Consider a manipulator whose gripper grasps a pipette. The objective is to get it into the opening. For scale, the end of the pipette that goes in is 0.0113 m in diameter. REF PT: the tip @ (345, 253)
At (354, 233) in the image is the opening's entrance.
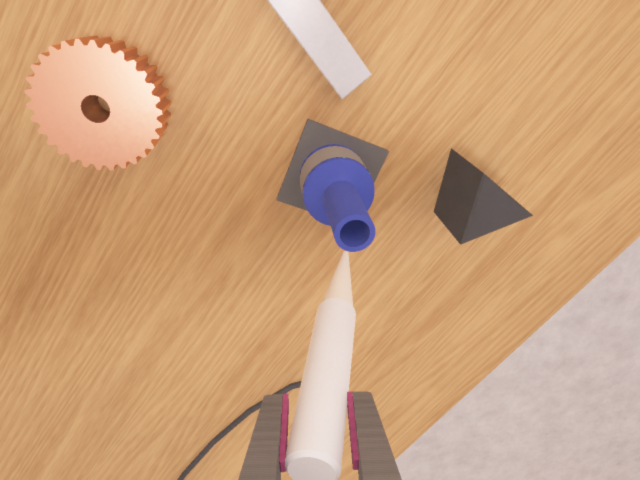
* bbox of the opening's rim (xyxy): [339, 219, 370, 247]
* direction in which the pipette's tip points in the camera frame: [0.13, -0.49, 0.86]
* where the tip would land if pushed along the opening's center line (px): (343, 248)
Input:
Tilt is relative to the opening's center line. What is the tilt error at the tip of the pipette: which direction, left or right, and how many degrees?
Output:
Right, 13.7°
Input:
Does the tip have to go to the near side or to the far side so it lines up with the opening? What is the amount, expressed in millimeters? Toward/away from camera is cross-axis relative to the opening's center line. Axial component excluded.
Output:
near side, 4.7 mm
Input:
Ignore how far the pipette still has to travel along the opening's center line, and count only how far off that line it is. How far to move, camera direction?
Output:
4.7 mm toward the camera.
